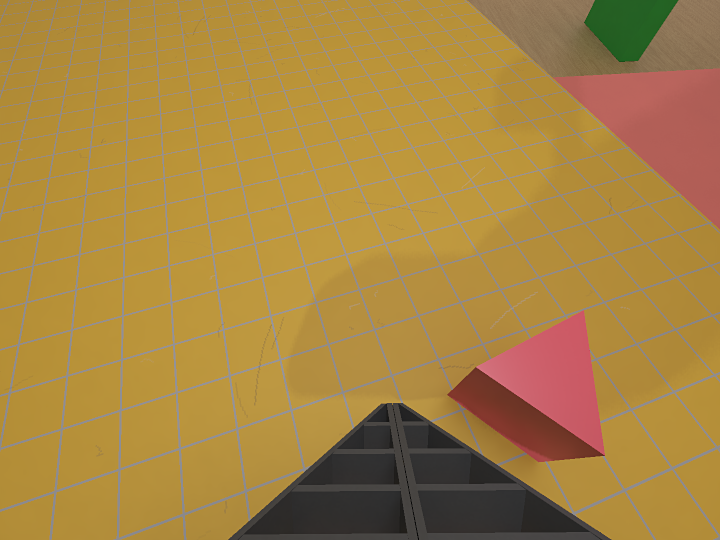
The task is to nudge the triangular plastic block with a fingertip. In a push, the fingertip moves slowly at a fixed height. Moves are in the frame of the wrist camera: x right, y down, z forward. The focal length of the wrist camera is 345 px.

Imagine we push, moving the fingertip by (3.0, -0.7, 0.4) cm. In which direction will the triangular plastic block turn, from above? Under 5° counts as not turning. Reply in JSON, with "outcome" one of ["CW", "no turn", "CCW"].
{"outcome": "CW"}

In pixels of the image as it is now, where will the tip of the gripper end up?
(485, 392)
